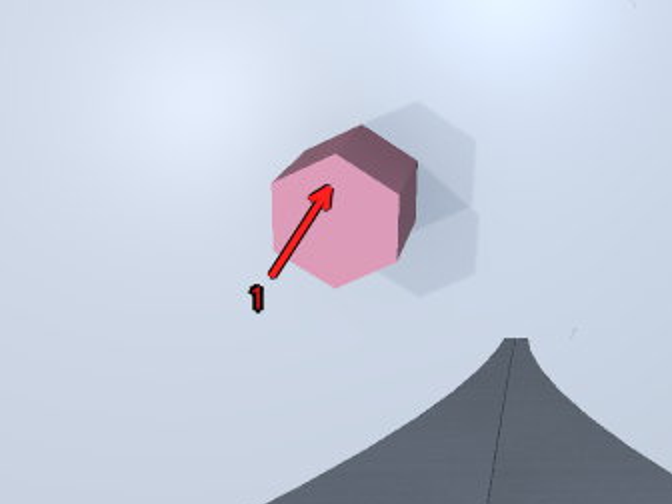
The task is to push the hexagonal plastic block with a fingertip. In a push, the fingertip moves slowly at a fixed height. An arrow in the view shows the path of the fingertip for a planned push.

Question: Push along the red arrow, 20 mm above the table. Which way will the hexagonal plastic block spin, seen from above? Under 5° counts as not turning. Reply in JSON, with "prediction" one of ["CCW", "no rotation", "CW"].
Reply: {"prediction": "CW"}
